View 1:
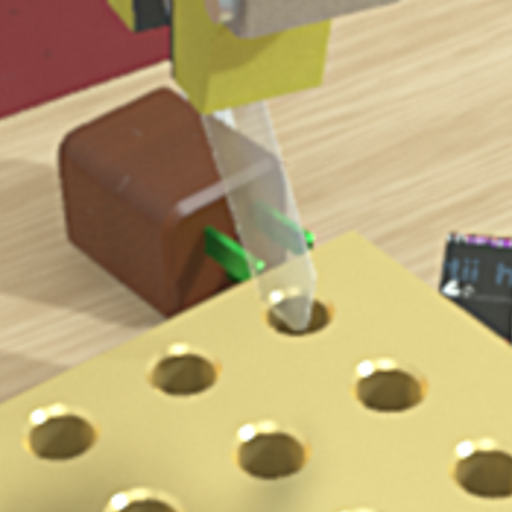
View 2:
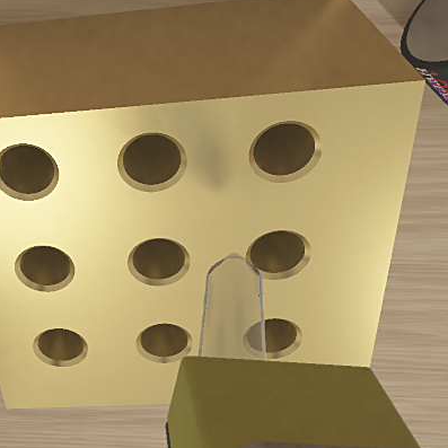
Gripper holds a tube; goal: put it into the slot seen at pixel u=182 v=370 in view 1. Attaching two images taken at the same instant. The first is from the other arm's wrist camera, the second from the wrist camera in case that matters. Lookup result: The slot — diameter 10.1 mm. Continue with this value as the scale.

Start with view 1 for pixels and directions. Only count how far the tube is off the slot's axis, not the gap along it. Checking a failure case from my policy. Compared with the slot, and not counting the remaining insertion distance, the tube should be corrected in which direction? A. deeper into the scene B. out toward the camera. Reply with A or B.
A
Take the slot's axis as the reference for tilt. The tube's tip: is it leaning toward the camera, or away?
toward
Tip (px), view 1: (299, 326)
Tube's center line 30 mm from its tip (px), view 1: (248, 158)
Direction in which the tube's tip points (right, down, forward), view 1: [0.28, 0.75, 0.60]
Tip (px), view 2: (234, 257)
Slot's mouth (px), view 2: (151, 163)
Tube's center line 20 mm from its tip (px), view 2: (232, 327)
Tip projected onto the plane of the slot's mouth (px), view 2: (226, 219)
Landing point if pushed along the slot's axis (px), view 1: (300, 380)
